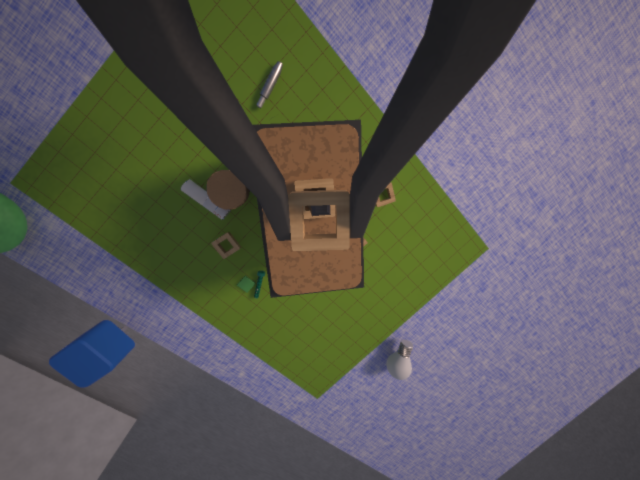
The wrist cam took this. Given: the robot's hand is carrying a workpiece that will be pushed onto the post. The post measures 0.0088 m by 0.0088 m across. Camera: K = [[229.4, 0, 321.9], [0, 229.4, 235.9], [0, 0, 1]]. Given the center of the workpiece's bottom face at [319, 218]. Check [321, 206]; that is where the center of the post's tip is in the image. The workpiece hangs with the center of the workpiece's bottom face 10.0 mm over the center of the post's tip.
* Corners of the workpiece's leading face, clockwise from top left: [290, 191], [347, 189], [347, 244], [294, 245]
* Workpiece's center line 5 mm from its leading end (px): [319, 221]
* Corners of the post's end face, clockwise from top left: [314, 201], [326, 200], [327, 211], [315, 212]
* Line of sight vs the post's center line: 9°
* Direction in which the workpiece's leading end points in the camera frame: [-0.01, -0.28, 0.96]
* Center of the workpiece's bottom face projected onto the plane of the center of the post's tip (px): [317, 214]
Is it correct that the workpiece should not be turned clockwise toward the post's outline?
Yes
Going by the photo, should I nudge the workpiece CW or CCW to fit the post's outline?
Nudge it 2° CCW.
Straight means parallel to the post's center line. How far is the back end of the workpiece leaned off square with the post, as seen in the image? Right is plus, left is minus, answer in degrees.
-6°
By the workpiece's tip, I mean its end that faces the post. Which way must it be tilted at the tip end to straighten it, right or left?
left
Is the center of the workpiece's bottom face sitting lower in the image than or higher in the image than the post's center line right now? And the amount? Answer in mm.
Lower, 3.7 mm
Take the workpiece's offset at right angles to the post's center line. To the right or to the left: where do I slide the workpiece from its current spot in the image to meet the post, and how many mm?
To the right, 1.5 mm
